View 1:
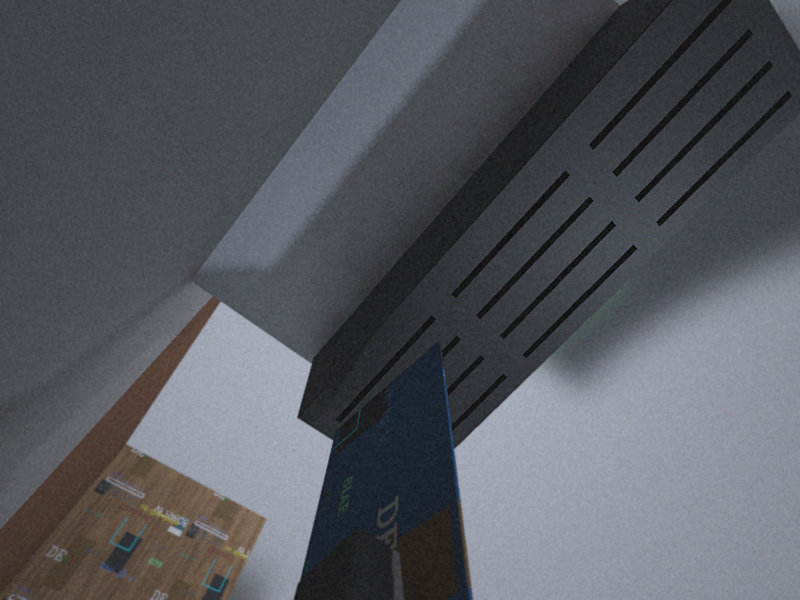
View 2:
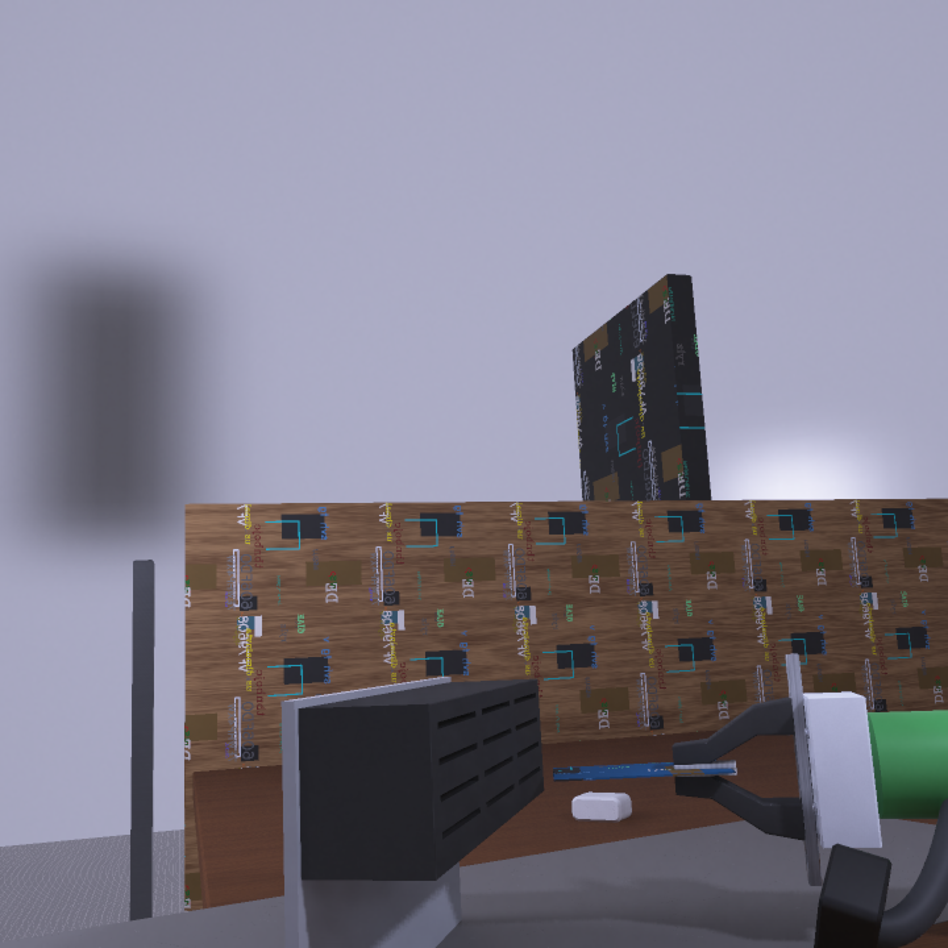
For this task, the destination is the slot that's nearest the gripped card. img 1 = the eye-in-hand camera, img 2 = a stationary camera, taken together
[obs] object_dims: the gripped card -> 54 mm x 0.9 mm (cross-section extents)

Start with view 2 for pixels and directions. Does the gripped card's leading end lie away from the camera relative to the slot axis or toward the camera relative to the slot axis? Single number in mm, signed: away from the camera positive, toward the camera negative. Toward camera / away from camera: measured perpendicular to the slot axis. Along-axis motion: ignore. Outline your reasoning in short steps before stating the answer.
View 2: tip at [553, 774], slot at [529, 775]
View 1: tip at [384, 389], slot at [384, 371]
Let g be the gap along the axis, d the offset away from view 2's camera, and s the offset downward in view 2
s ≈ -0.1 mm
In view 2 it looks 11.7 mm out along the axis: 0.98 g + 0.2 d = 11.7
In view 1 it looks -0.5 mm across the axis (right is positive): -0.8 d - 0.6 s = -0.5
Solving: g = 11.8 mm, d = 0.7 mm
Final answer: 0.7
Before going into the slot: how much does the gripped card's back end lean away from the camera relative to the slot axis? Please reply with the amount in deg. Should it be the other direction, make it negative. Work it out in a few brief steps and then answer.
If it were straight, the gripped card would be seen about 80° from end-on
It's seen about 90° from end-on
Its back end leans 90 - 80 = 10° away from the camera, so its tip points toward the camera
Final answer: 10
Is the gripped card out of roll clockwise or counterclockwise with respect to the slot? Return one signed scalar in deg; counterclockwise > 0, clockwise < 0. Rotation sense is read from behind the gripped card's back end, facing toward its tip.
-1
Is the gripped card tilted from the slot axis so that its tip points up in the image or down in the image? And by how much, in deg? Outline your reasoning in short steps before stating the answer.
Tip at [553, 774]
50 mm back along its center line: [653, 769]
If it were straight, that would be at [653, 772]
The difference has a component of 3.2 px up in the image
At about 2.1 px/mm, that's 3.2 / 2.1 = 1.5 mm
Its back end leans asin(1.5 / 50) = 2° that way, so its tip points down in the image
Final answer: 2 deg down
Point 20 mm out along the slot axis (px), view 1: [387, 401]
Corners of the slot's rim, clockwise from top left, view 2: [518, 780], [539, 765], [540, 770], [518, 785]
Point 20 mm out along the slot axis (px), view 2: [569, 774]
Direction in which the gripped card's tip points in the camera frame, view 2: [-1.00, 0.07, 0.06]
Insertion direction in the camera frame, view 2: [-0.97, 0.09, 0.24]
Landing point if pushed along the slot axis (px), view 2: [530, 774]
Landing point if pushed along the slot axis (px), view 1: [382, 372]
